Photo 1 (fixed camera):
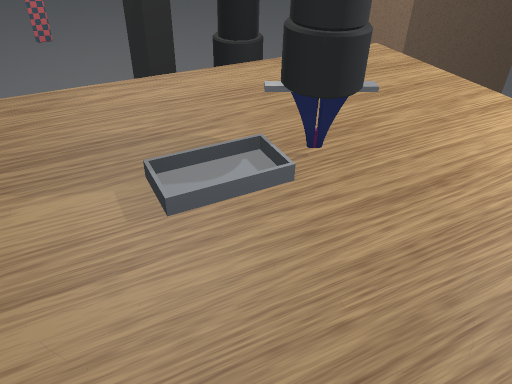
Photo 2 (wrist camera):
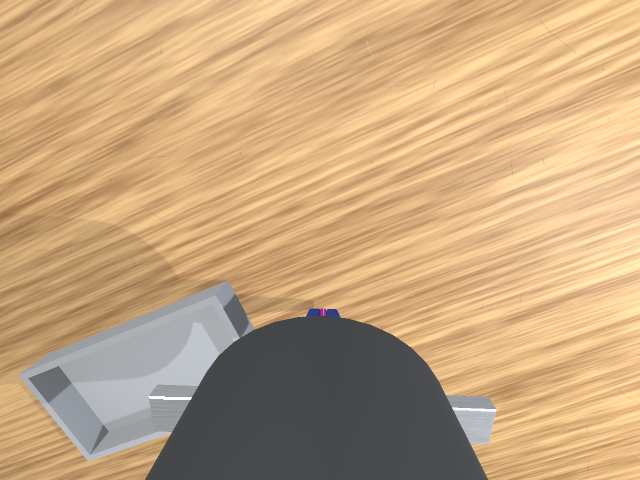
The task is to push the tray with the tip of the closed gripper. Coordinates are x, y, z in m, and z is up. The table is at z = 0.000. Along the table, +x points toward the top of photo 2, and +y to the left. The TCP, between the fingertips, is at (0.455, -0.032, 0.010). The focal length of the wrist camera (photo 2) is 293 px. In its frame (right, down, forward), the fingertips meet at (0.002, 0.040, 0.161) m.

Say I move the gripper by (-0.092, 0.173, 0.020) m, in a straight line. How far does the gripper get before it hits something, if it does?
About 0.036 m

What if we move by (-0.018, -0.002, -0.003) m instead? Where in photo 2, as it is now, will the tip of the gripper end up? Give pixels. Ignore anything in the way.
(327, 338)
